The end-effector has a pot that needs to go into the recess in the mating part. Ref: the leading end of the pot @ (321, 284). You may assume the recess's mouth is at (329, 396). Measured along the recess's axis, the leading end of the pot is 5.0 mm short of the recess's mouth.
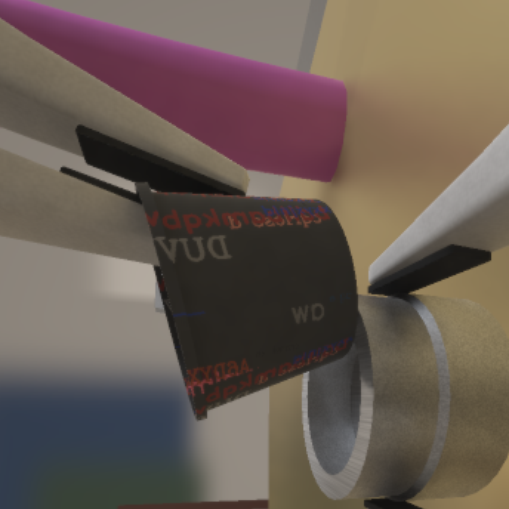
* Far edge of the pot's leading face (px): (297, 292)
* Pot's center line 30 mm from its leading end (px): (193, 306)
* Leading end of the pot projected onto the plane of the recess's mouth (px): (340, 286)
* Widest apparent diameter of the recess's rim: 158 px
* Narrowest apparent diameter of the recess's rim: 53 px

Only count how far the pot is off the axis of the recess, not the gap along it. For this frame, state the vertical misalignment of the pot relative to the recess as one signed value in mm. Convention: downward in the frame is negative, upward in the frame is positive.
+27 mm

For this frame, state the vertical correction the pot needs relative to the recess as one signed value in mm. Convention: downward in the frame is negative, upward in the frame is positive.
-27 mm

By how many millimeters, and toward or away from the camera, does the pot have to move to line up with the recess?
3 mm away from the camera.

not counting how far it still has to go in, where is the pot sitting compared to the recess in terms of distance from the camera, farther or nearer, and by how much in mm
nearer, 3 mm

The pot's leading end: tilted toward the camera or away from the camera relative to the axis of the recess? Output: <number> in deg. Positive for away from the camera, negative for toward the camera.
3

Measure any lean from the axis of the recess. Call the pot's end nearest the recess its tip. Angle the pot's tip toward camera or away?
toward
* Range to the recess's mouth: 10.6 cm
